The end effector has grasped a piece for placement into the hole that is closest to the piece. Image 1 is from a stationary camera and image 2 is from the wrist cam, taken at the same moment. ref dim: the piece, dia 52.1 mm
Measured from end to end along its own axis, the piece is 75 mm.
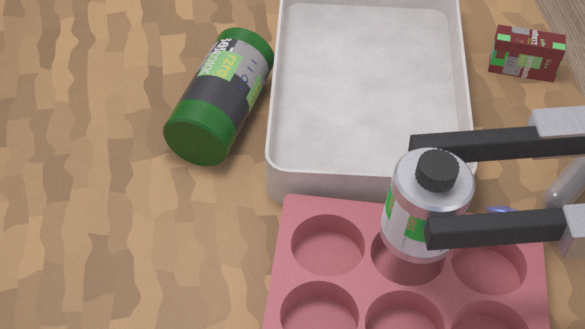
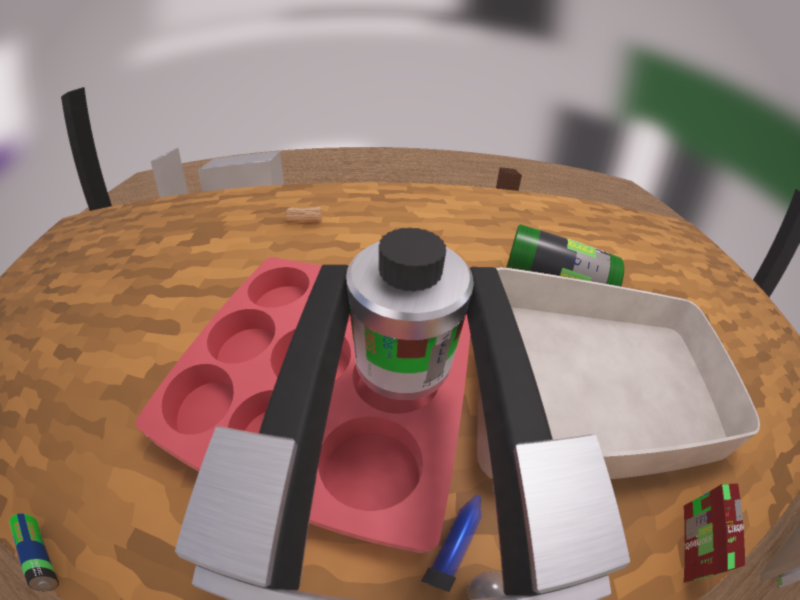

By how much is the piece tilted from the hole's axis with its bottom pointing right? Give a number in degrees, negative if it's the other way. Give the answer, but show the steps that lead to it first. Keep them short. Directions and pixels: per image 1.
Bottom at (416, 233)
50 mm back along its center line: (430, 189)
If it were straight, that would be at (426, 189)
The difference has a component of 4.2 px right
At about 1.57 px/mm, that's 4.2 / 1.57 = 2.7 mm
Its top leans asin(2.7 / 50) = 3° that way, so its bottom points left
Answer: -3
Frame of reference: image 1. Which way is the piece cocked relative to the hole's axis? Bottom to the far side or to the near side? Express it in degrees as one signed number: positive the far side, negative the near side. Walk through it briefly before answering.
If it were straight, the piece would be seen about 36° from end-on
It's seen about 37° from end-on
Its top leans 37 - 36 = 1° to the far side, so its bottom points to the near side
Answer: -1
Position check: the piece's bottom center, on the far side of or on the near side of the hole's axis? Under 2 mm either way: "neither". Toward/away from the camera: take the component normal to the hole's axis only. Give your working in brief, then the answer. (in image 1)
Image 1: bottom at (416, 233), hole at (407, 253)
Image 2: bottom at (403, 360), hole at (396, 375)
Let g be the gap along the axis, d the offset away from image 1's camera, and s the offset to the right in image 1
s ≈ 2.6 mm
In image 1 it looks 14.9 mm out along the axis: 0.56 g + 0.83 d = 14.9
In image 2 it looks 8.5 mm out along the axis: 0.58 g - 0.27 d - 0.77 s = 8.5
Solving: g = 20.1 mm, d = 4.4 mm
Answer: far side
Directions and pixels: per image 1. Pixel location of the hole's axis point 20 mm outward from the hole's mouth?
(411, 237)
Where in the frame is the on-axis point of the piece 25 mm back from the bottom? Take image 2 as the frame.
(405, 330)
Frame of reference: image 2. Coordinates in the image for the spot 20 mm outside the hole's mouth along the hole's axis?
(397, 354)
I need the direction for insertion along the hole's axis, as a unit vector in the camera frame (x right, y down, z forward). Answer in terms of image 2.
[-0.05, 0.77, 0.63]
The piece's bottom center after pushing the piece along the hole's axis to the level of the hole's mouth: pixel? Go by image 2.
(401, 380)
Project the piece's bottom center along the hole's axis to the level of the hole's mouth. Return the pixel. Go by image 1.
(412, 249)
